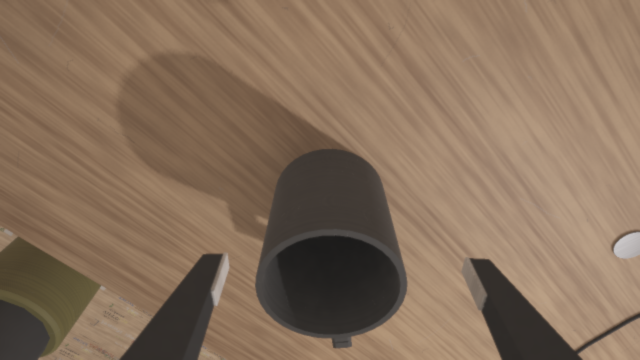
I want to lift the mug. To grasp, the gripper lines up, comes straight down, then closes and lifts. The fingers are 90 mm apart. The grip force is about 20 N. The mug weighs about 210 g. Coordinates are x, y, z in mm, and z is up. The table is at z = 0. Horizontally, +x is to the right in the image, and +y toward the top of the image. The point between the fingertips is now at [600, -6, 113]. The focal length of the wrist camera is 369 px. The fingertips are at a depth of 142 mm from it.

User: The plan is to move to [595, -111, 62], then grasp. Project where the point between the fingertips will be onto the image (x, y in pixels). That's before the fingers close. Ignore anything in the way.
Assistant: [327, 328]

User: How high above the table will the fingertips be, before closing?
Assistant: 62 mm

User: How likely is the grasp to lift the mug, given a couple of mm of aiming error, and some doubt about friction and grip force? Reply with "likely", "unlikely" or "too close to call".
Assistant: likely
